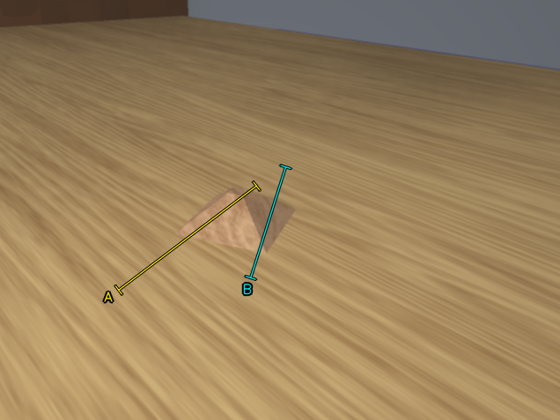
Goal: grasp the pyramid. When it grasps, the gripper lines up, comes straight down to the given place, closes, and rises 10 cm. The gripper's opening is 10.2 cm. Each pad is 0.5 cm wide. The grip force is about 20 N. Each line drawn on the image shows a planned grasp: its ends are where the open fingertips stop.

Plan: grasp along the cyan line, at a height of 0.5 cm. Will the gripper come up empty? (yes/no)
yes
